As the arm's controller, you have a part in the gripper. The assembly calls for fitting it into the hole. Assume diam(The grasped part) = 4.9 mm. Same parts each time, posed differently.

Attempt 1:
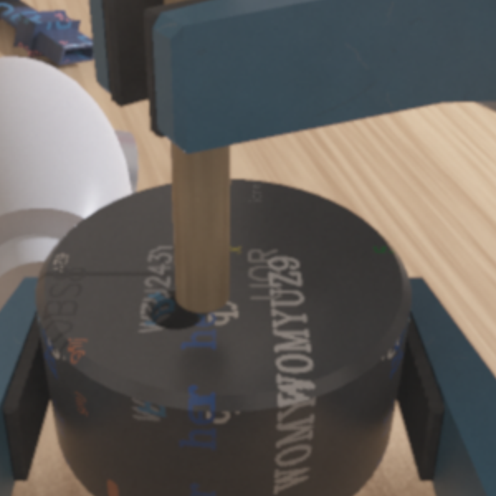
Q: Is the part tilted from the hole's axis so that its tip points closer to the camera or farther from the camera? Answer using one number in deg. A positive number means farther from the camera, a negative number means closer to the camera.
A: 0

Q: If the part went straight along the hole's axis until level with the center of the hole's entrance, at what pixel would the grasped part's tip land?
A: (203, 328)

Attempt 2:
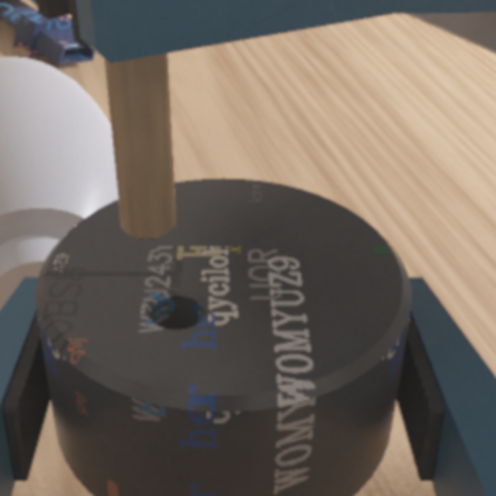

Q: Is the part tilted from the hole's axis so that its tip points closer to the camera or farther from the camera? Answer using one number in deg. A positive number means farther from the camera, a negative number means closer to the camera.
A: 4

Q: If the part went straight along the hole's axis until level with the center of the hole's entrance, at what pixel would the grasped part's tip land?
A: (154, 319)
